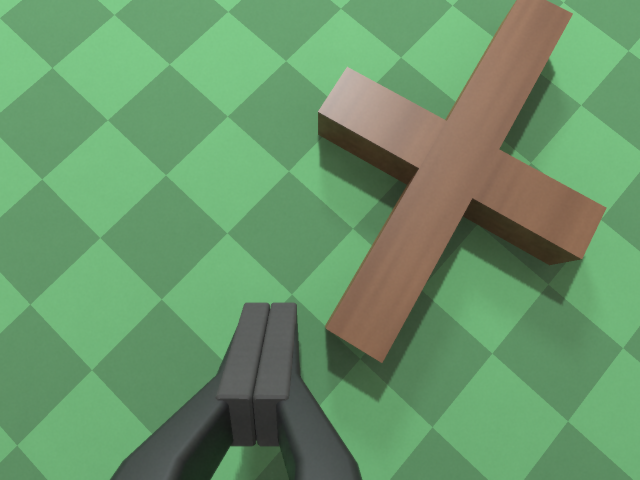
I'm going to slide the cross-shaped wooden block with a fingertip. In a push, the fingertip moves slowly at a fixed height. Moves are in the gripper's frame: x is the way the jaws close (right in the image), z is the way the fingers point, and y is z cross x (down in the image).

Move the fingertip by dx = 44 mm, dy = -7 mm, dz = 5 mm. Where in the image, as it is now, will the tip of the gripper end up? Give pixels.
[434, 291]

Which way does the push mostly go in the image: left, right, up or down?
right

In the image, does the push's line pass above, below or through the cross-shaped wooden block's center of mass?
Below it

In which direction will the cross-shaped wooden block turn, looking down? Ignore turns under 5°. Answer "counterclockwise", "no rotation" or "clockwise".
counterclockwise
